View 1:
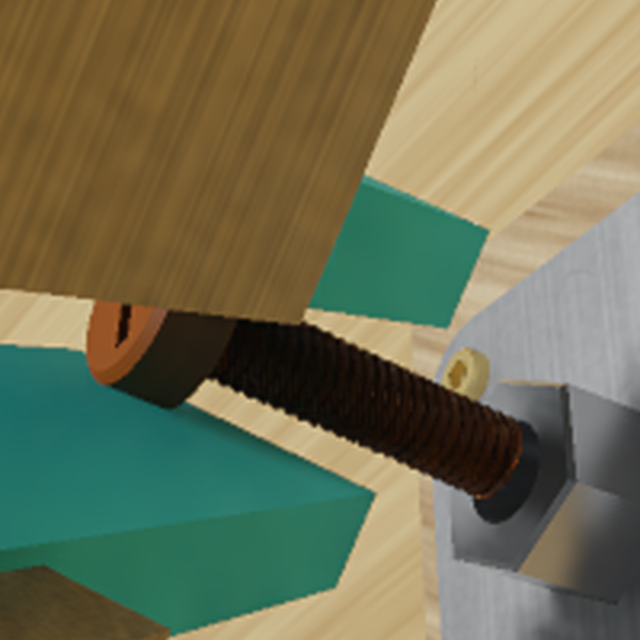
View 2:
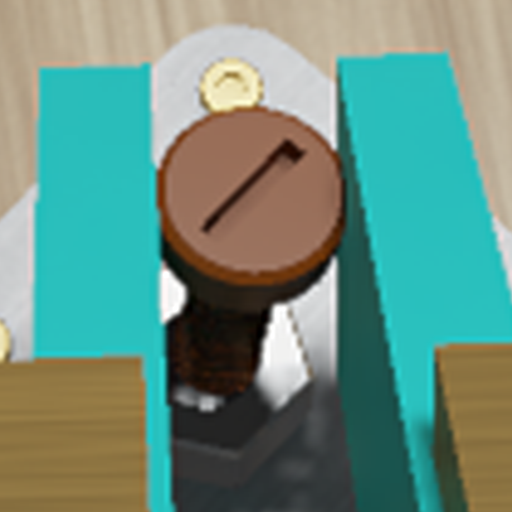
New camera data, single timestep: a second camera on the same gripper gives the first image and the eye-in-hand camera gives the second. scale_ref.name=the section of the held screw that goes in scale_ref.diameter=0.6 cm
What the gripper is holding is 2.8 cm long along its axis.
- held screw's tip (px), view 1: [496, 458]
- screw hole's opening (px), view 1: [505, 471]
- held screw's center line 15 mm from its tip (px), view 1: [309, 373]
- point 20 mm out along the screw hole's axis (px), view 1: [254, 384]
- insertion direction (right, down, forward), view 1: [0.79, 0.27, 0.56]
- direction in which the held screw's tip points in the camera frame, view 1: [0.79, 0.35, 0.49]
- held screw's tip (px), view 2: [216, 356]
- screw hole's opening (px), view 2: [206, 355]
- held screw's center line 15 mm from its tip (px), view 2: [235, 273]
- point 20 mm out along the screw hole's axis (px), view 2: [209, 268]
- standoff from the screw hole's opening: 1.4 mm
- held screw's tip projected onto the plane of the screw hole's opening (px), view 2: [216, 361]
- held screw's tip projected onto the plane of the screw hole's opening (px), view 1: [512, 464]
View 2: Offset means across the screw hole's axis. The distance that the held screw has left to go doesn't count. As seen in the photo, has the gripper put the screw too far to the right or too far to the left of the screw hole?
It has put it too far to the right.
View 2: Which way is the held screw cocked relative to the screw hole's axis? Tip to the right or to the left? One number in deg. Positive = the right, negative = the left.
-3
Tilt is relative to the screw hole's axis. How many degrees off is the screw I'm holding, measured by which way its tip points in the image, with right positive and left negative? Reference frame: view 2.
-3°
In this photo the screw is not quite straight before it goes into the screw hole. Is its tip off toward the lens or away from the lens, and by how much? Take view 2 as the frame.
Toward the lens, 5°
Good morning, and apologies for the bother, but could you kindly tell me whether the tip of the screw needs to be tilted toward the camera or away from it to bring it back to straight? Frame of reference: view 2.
Away
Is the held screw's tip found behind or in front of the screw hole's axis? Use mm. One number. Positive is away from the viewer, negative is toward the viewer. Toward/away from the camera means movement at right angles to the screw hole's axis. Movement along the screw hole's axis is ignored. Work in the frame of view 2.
-0.4
